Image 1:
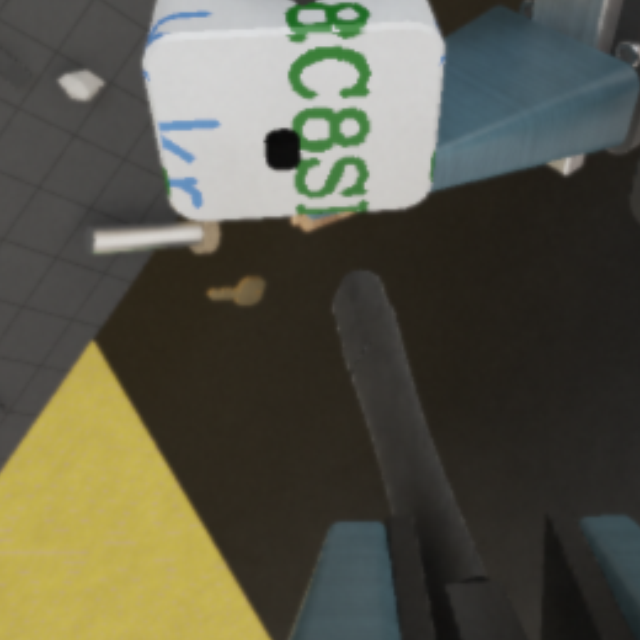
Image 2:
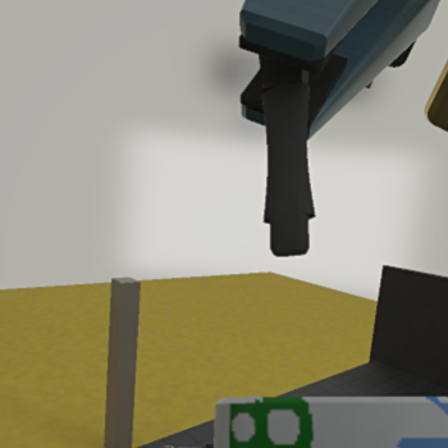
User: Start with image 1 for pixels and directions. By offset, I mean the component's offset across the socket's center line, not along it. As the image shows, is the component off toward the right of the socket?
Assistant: Yes

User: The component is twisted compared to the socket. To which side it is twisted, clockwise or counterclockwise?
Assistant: Clockwise

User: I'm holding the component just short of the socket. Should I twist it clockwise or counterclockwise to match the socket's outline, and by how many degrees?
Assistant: Counterclockwise, 21 degrees.

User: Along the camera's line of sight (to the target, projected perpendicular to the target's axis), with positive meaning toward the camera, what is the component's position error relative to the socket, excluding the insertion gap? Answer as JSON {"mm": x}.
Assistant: {"mm": -1.4}

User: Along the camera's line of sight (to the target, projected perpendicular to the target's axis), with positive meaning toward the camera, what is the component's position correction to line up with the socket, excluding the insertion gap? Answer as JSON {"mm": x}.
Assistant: {"mm": 1.4}

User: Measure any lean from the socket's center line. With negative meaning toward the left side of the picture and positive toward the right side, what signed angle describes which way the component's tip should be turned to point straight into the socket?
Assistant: +7°

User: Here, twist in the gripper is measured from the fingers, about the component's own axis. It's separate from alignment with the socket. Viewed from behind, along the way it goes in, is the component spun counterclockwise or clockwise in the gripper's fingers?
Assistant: clockwise

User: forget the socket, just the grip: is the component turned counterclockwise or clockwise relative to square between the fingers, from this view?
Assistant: clockwise

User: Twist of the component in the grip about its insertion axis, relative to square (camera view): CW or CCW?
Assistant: CW
